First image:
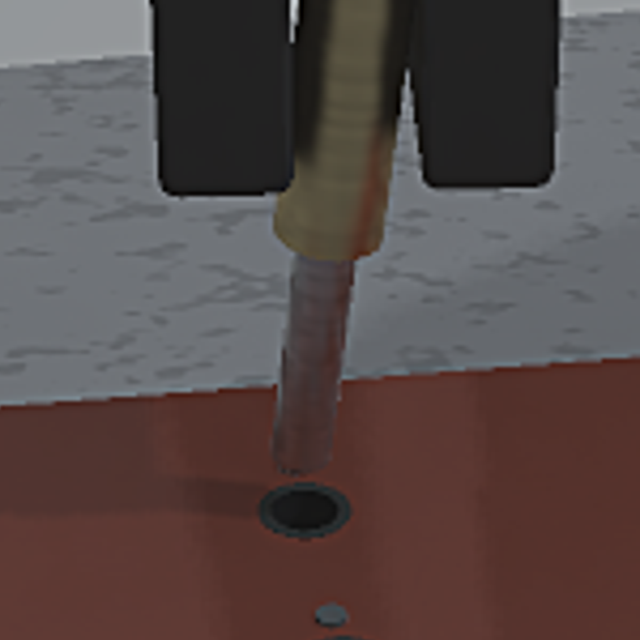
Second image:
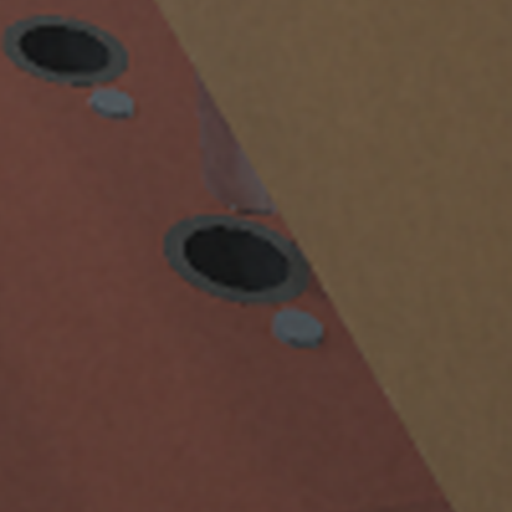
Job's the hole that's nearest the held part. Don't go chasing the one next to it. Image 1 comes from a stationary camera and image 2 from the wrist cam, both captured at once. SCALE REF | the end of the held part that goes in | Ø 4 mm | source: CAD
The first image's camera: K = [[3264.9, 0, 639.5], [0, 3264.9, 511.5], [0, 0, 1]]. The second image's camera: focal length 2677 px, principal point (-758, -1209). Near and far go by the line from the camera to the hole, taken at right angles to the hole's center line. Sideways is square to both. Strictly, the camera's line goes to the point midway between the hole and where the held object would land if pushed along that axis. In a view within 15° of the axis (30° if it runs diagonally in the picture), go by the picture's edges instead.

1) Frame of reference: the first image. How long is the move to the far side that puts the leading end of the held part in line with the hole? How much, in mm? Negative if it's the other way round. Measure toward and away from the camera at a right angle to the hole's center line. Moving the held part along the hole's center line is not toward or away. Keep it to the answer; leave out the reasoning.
-0.6
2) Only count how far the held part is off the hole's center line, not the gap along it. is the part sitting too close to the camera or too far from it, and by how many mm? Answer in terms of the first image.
too far from the camera, 0.6 mm
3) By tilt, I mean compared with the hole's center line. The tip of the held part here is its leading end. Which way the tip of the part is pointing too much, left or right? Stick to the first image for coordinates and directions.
It points too much to the left.
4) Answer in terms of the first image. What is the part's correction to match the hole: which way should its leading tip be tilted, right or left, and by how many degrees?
Right, 6 degrees
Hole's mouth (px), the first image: (304, 510)
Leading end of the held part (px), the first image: (299, 462)
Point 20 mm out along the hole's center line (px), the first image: (304, 256)
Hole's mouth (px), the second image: (236, 259)
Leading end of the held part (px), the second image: (251, 195)
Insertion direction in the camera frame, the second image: [0.01, 0.99, 0.11]
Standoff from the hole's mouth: 3.5 mm
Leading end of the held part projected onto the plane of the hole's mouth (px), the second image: (249, 268)
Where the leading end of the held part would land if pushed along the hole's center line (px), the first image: (299, 504)
